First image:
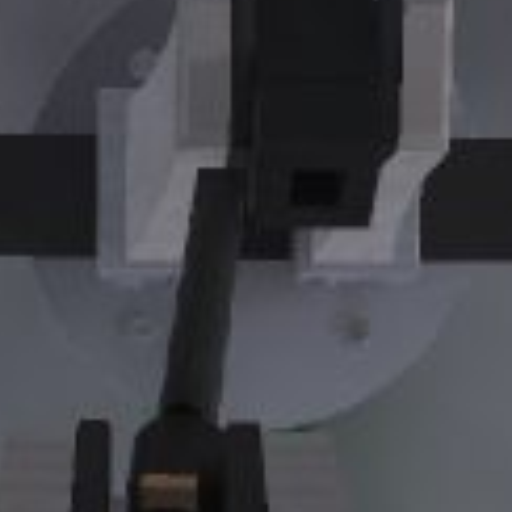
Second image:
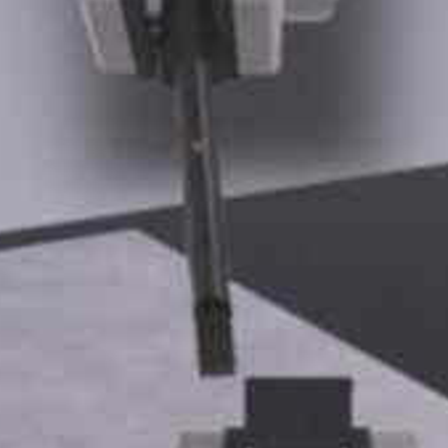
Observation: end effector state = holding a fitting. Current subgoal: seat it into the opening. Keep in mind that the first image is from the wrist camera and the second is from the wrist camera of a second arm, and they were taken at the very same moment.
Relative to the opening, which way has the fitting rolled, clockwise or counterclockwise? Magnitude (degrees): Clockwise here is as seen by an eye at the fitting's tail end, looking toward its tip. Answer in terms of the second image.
Unclear from this view: somewhere between 22 deg clockwise and 9 deg counterclockwise. A closer look or another angle would help.
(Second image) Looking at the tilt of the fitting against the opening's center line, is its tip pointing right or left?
Right
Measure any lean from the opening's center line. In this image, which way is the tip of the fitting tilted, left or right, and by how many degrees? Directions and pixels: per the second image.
Right, 5 degrees
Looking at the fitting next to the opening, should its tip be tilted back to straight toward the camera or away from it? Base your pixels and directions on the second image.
Its tip should be tilted back away from the camera.
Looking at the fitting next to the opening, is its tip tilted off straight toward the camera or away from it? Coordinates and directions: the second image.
Its tip is tilted off toward the camera.
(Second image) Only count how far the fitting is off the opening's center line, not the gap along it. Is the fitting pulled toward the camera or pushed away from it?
pushed
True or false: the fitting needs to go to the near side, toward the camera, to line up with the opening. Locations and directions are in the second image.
True
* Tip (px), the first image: (221, 186)
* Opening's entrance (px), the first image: (316, 190)
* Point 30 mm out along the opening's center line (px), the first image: (331, 481)
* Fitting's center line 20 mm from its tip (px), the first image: (201, 327)
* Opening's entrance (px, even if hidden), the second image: (297, 378)
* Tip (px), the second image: (217, 372)
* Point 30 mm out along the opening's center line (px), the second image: (297, 78)
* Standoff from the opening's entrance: 0.7 mm
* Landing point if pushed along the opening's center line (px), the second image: (217, 378)
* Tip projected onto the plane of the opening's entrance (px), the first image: (221, 180)
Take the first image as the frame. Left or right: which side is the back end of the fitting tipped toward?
Left
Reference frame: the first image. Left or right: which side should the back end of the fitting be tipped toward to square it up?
Right
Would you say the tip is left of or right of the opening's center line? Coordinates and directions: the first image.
Left
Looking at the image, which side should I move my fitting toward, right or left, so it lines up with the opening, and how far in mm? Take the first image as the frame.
Right, 8.2 mm
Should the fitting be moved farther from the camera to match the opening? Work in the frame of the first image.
Yes
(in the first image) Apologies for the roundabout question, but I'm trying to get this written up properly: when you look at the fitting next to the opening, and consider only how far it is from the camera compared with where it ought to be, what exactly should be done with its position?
Move it farther from the camera
